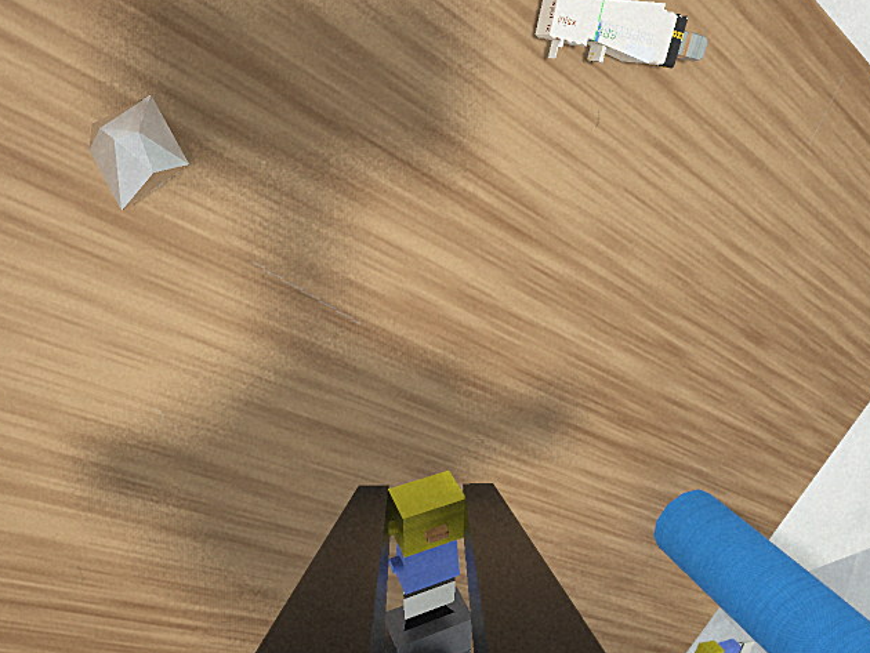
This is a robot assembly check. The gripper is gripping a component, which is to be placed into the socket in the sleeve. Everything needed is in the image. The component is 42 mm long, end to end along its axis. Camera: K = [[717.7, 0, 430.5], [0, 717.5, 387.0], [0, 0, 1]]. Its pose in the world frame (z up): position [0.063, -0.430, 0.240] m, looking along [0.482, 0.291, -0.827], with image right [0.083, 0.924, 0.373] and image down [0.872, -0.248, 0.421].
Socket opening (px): (427, 616)
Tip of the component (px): (427, 605)
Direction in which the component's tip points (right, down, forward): [0.00, 0.77, 0.63]
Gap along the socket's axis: 4.8 mm
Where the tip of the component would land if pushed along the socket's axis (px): (427, 616)

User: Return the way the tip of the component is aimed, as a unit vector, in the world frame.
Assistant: [0.98, -0.01, -0.20]

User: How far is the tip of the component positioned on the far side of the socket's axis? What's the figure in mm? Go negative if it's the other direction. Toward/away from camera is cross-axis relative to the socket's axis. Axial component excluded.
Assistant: -0.2

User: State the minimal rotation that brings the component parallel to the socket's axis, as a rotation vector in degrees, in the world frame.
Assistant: [0, 0, 0]

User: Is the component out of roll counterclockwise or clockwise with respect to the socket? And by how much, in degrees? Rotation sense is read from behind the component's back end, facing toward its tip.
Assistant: 0 degrees

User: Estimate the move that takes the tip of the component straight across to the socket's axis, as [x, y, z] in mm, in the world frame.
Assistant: [0.0, 0.0, -0.2]

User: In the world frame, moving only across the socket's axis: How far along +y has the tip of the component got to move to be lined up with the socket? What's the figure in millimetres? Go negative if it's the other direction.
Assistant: 0.0
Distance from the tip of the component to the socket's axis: 0.2 mm
